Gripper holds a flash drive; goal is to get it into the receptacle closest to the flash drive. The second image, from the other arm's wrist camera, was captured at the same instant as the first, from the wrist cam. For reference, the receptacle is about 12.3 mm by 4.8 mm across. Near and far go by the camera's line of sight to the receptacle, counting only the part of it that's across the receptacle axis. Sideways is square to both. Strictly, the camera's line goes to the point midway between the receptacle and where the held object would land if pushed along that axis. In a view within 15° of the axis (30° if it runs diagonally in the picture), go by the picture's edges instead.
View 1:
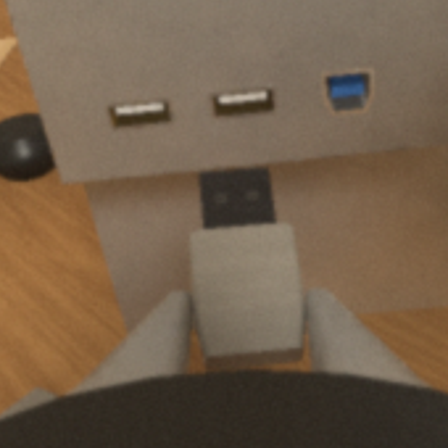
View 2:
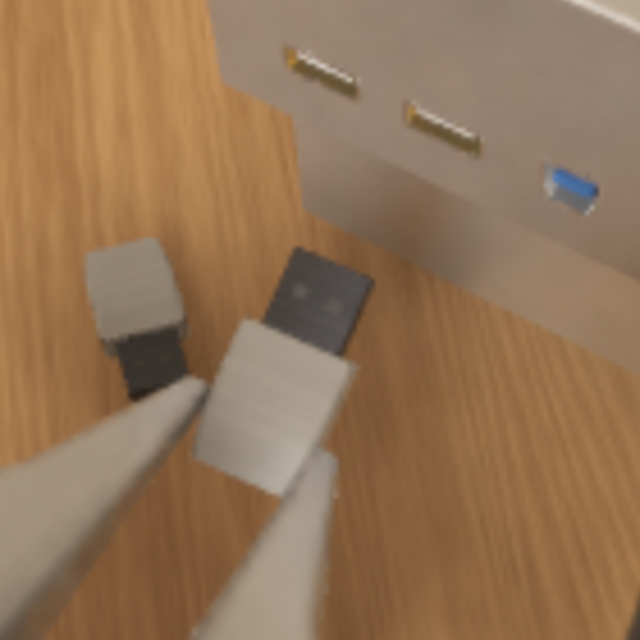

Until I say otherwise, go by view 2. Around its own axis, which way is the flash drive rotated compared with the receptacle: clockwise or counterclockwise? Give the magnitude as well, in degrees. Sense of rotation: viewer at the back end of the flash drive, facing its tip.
6° clockwise
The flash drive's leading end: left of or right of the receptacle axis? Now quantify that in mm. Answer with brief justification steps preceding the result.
Tip at [336, 263], receptacle at [443, 130]
Gap along the axis ≈ 28.4 mm
Pushed straight in, it lands at [435, 125]
Its miss has a component of 9.6 px left
Scale that way ≈ 6.73 px/mm
Offset = 9.6 / 6.73 = 1.4 mm
Final answer: 1.4 mm left
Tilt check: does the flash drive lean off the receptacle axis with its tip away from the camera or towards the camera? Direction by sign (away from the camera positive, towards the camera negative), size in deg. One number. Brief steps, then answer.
If it were straight, the flash drive would be seen about 64° from end-on
It's seen about 88° from end-on
Its back end leans 88 - 64 = 24° away from the camera, so its tip points towards the camera
Final answer: -24
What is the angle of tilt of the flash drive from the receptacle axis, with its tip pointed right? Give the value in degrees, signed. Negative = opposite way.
-12
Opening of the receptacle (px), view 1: [243, 103]
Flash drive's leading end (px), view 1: [233, 175]
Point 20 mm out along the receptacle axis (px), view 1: [242, 152]
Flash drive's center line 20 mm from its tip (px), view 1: [245, 281]
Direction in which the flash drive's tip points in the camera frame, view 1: [-0.11, -0.86, 0.49]
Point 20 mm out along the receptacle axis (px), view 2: [375, 226]
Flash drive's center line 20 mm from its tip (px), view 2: [279, 393]
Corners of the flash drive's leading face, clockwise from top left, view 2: [294, 244], [372, 278], [377, 281], [300, 248]
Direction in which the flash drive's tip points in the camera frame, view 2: [0.40, -0.92, 0.02]
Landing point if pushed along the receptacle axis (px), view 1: [236, 102]
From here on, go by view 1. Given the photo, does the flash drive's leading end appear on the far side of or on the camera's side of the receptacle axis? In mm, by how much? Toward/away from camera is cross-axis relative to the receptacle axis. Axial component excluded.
0.3 mm to the camera's side
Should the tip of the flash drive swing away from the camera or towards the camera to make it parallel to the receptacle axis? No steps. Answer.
Away
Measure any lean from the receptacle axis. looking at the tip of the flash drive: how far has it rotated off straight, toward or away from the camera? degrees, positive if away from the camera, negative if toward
-26°
